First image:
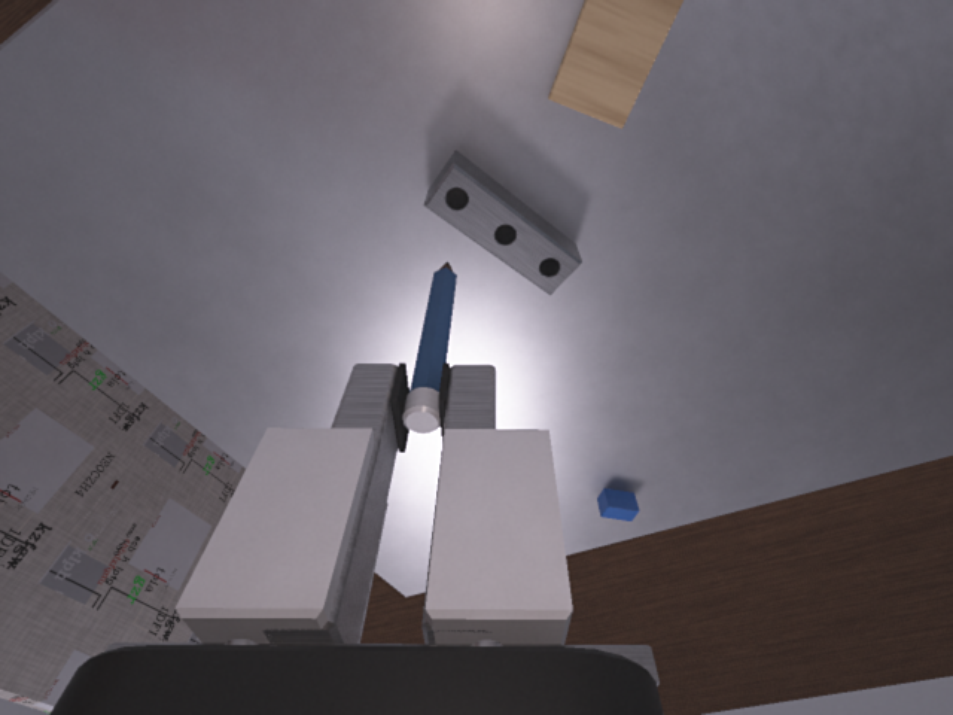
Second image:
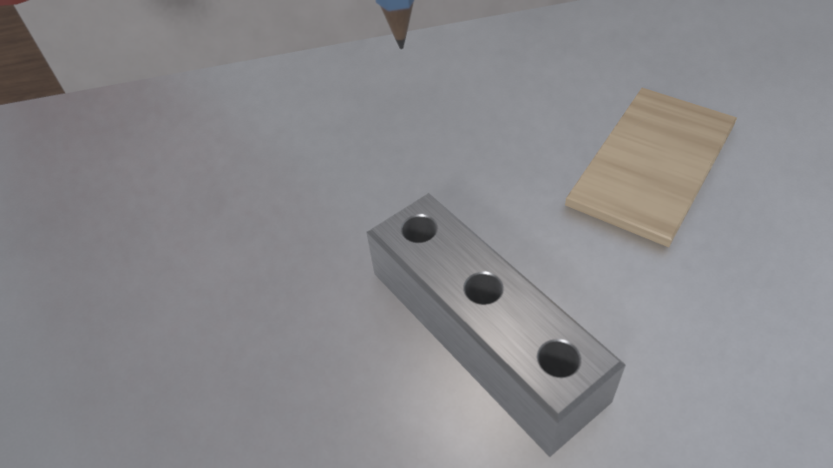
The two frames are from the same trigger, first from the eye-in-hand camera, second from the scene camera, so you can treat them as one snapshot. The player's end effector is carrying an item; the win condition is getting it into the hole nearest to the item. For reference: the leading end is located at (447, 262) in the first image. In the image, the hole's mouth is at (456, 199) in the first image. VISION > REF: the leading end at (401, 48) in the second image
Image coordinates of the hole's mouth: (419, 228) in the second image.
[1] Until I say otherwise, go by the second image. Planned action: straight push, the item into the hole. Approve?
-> Yes. It's lined up and straight, so slide it straight in.

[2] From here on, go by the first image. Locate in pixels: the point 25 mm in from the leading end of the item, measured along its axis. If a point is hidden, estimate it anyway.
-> (442, 294)

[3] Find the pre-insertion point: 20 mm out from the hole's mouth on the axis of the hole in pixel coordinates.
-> (454, 213)

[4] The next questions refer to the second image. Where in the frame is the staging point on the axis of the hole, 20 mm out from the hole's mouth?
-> (415, 188)

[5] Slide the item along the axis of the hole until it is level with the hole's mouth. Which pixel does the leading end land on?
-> (419, 229)

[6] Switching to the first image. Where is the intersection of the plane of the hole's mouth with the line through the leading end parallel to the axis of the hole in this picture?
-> (456, 199)
